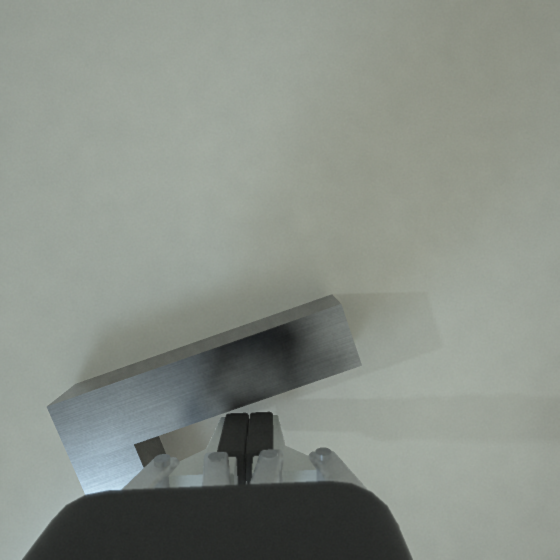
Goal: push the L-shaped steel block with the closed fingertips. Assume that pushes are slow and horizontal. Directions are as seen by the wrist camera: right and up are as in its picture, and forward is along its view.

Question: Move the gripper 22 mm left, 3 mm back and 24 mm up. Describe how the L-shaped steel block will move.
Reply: It slides, and turns counterclockwise by about 25° (seen from above).

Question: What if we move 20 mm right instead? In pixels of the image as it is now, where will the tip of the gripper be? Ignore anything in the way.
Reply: (307, 428)

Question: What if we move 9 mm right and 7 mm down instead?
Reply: (274, 447)

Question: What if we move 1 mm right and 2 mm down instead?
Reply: (253, 434)
